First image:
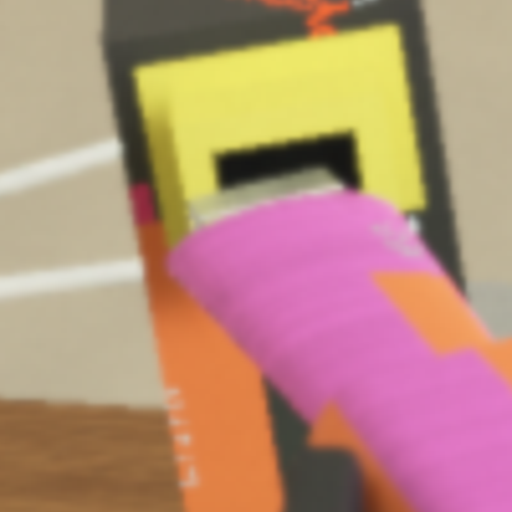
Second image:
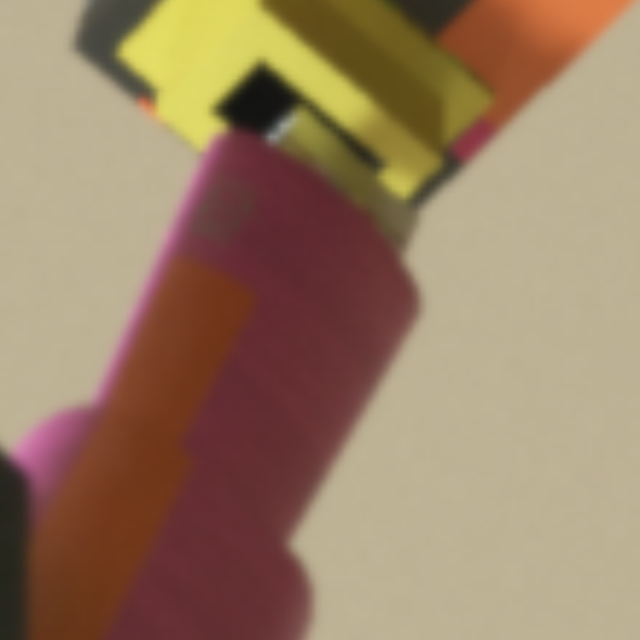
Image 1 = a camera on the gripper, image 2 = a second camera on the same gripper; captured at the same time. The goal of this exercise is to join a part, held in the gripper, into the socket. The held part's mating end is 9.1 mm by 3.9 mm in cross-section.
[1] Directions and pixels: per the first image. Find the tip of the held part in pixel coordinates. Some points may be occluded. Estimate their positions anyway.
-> (259,211)
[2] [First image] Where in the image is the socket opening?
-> (288,172)
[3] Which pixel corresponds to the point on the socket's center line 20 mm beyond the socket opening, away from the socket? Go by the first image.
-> (305,260)
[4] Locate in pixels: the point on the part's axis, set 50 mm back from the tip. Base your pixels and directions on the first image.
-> (463,456)
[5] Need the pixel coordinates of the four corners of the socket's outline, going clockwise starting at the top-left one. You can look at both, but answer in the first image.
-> (210,152), (355,127), (365,192), (221,216)
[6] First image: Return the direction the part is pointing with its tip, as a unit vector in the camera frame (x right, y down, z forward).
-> [-0.28, -0.22, 0.93]
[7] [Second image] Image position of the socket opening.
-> (298,137)
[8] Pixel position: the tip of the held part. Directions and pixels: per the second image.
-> (338,182)
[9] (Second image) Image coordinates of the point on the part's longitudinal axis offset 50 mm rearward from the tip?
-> (141,571)
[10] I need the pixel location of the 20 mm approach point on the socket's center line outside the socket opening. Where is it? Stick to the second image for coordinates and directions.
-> (277,302)
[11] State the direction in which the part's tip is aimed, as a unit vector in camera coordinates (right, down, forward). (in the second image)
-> [0.23, -0.41, 0.88]
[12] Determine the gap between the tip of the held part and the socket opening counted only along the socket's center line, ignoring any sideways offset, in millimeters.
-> 4.3 mm
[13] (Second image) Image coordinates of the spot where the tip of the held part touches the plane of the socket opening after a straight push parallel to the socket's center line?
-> (341,150)
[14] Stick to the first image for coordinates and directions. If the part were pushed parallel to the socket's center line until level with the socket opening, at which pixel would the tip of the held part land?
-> (256,193)
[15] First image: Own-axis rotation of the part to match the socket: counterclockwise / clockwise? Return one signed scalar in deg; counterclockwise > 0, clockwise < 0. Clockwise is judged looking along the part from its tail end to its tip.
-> -1
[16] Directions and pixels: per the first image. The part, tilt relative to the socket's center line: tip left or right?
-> Left
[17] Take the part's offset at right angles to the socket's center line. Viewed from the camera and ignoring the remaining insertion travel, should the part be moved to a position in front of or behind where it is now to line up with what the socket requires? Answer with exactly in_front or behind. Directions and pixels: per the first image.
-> in_front
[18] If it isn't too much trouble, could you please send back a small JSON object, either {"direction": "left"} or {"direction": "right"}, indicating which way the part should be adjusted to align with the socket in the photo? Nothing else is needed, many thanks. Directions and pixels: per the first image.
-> {"direction": "right"}
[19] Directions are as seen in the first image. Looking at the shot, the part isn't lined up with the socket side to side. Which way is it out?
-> Left
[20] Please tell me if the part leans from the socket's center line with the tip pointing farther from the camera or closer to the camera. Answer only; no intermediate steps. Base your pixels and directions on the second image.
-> Farther
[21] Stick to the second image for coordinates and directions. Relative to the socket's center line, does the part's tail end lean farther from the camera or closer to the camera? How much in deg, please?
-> Closer, 5°
